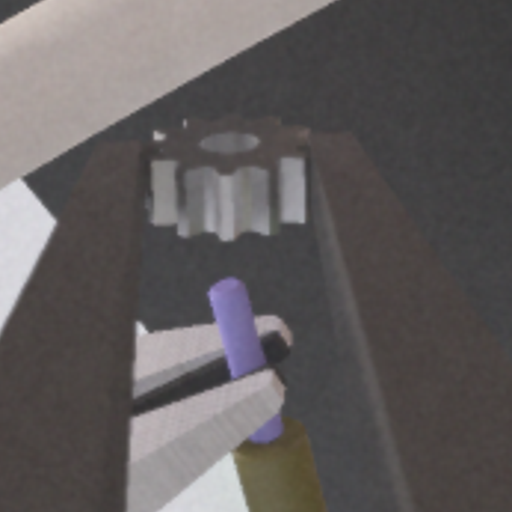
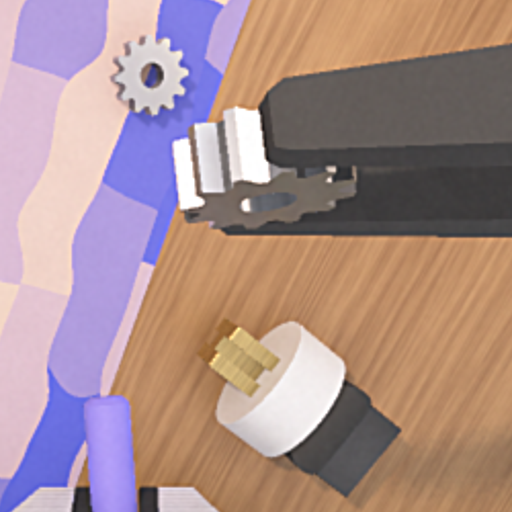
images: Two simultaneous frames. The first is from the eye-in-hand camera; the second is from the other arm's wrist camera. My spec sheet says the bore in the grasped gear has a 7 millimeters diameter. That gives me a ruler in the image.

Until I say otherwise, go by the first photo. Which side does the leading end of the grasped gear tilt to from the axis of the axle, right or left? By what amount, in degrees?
11.8 degrees left

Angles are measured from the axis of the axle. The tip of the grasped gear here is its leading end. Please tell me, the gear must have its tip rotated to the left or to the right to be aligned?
To the right.

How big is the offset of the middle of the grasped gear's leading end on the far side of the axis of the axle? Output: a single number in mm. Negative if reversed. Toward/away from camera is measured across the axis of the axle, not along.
-22.5

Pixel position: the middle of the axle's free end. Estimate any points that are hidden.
[225, 285]

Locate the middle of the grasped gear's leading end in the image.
[231, 204]

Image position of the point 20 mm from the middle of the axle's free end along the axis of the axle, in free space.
[191, 158]

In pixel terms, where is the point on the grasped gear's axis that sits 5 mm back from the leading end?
[230, 166]

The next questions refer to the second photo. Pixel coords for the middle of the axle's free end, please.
[105, 397]

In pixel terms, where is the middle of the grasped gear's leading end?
[268, 202]

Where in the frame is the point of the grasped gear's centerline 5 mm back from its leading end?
[263, 161]

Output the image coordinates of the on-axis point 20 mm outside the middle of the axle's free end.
[91, 219]

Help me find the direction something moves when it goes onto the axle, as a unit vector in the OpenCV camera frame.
[0.07, 0.98, 0.17]

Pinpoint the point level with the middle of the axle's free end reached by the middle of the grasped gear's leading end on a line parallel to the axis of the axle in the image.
[276, 378]

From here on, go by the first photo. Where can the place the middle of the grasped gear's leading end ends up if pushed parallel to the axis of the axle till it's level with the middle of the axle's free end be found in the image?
[271, 353]

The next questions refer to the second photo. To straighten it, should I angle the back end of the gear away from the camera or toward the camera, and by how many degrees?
Toward the camera, 11.4 degrees

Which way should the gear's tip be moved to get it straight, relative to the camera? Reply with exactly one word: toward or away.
away
